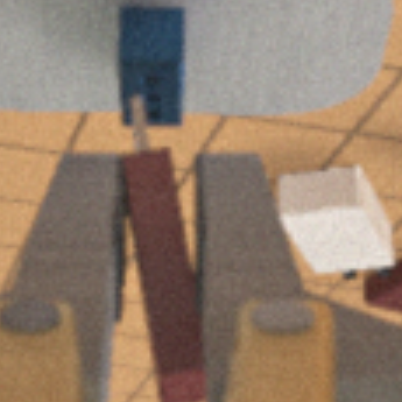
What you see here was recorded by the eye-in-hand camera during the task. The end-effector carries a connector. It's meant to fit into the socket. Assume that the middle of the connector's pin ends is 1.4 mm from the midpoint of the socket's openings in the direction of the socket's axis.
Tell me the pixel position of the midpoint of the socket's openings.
(151, 98)

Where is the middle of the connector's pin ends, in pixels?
(136, 115)

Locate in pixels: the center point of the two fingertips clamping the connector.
(160, 200)

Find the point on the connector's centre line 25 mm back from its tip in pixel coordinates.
(178, 356)

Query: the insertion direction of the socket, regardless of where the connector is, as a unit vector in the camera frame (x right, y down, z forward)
[0.02, -0.88, 0.47]

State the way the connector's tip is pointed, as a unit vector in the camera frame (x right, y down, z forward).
[-0.16, -0.88, 0.45]

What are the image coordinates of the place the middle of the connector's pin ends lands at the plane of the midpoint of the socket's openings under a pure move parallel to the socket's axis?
(137, 103)

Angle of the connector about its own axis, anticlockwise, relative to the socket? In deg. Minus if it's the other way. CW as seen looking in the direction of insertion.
0

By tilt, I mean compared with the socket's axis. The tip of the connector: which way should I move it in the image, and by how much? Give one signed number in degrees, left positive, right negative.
-11°

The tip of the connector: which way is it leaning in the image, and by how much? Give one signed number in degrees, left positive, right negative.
11°

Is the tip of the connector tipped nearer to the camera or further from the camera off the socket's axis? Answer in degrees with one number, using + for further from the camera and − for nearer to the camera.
-1

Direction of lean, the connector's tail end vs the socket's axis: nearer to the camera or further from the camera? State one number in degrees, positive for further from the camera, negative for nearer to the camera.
1

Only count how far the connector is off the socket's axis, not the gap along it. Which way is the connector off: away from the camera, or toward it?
away

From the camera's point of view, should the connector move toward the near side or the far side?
Toward the near side.
